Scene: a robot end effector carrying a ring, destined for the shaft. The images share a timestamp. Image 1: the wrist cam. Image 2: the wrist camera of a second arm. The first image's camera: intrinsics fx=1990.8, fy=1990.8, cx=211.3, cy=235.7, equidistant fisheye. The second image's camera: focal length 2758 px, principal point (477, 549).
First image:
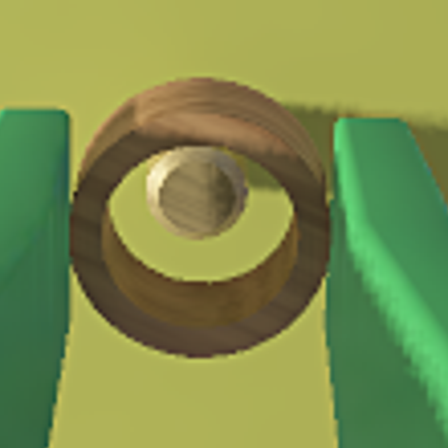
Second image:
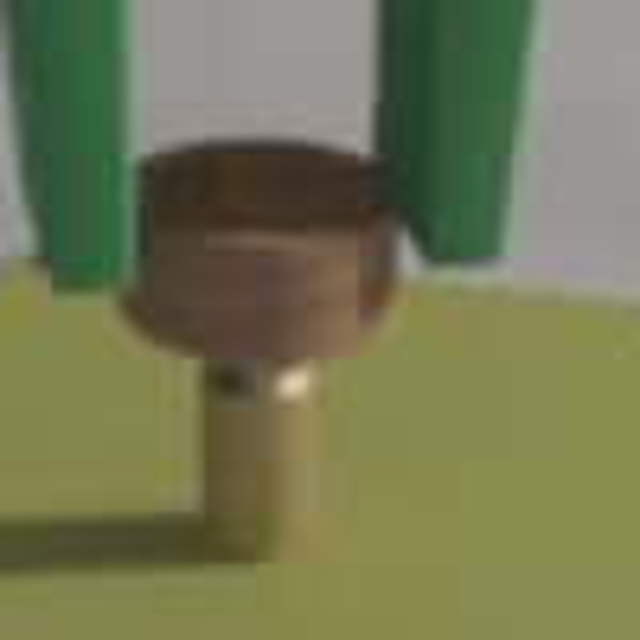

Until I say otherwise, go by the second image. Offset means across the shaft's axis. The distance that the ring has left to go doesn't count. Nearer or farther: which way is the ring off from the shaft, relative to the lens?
Nearer

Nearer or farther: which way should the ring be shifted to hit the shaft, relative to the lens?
Farther
